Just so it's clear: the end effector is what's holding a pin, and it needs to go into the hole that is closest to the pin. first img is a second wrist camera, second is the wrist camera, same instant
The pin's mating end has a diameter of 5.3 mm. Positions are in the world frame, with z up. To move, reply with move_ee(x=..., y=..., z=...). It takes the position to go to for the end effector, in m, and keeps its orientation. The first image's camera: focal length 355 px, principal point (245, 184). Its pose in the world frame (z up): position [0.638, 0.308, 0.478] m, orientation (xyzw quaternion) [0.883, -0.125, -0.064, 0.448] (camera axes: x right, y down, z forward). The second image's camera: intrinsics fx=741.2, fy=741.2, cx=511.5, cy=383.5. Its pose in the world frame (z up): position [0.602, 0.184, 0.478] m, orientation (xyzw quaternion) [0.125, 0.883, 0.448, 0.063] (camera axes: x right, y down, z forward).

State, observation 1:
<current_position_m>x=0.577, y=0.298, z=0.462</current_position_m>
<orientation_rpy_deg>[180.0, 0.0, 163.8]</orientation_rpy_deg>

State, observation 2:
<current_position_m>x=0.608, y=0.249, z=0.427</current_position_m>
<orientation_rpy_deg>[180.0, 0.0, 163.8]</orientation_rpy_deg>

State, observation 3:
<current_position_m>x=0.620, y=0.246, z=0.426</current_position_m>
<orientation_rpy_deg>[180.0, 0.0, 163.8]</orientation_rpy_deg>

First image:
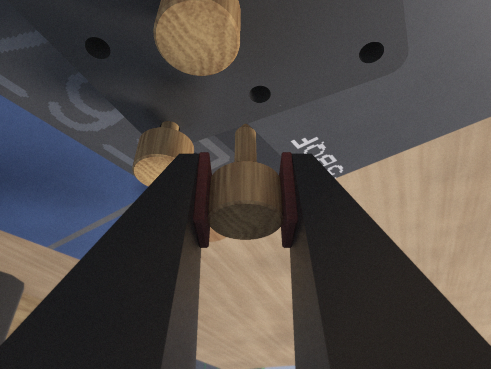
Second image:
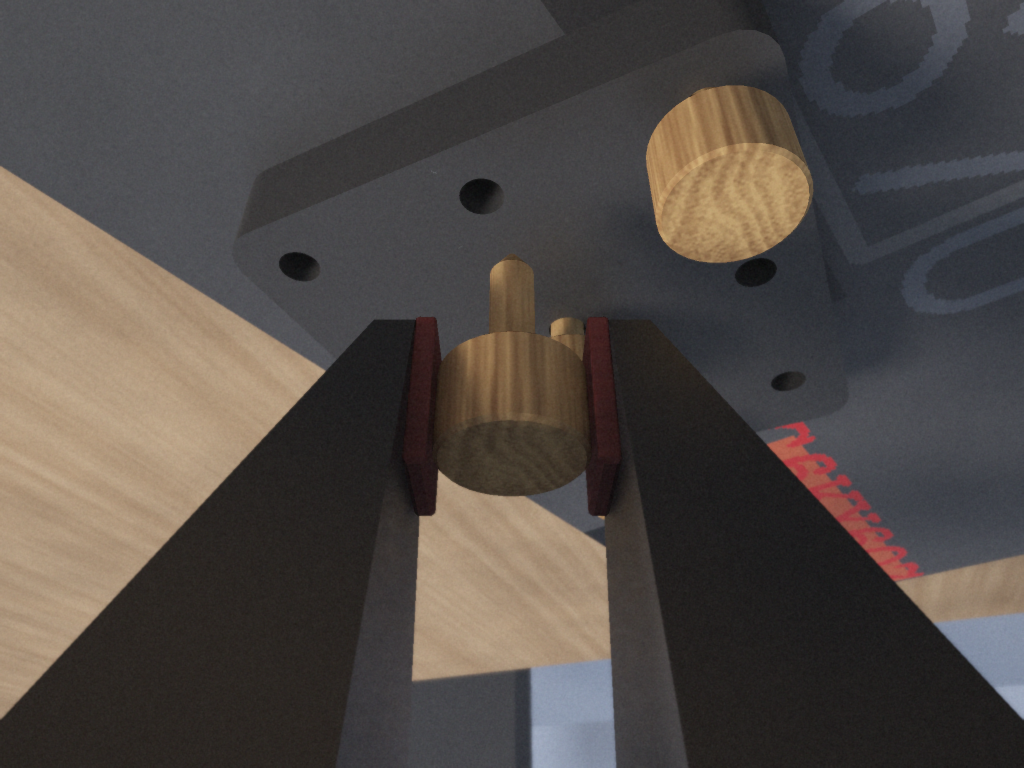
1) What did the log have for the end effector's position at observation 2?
x=0.608, y=0.249, z=0.427
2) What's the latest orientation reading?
[180.0, 0.0, 163.8]
